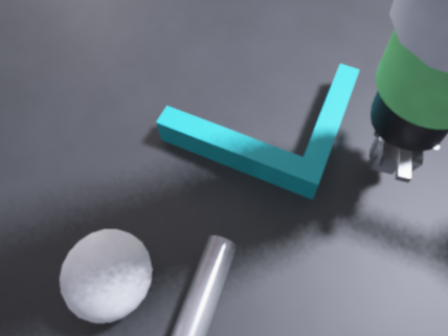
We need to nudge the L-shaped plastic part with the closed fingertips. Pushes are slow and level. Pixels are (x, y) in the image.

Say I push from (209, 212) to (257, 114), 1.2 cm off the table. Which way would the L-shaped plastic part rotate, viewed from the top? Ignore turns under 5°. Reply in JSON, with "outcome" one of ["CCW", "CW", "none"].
{"outcome": "CW"}
